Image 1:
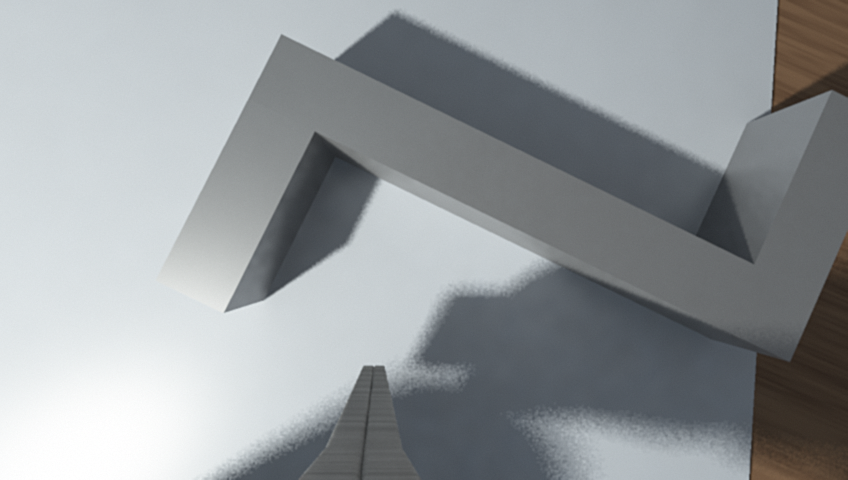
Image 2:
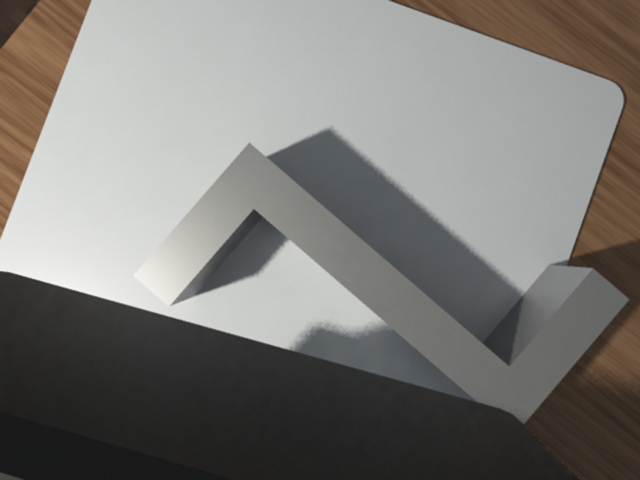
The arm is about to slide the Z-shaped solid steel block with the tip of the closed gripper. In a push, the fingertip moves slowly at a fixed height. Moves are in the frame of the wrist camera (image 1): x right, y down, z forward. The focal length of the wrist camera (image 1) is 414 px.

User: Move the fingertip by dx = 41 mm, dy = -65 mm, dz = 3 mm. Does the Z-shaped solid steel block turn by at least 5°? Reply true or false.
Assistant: true

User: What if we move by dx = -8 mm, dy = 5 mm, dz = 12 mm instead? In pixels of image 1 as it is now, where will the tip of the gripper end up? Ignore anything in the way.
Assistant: (353, 378)

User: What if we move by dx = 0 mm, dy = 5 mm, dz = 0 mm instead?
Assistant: (374, 390)

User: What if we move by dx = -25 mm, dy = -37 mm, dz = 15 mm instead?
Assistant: (300, 238)

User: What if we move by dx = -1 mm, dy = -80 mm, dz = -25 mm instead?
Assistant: (355, 43)

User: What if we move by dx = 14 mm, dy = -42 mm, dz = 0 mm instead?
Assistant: (426, 223)

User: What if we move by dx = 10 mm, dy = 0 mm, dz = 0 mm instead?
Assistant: (410, 373)
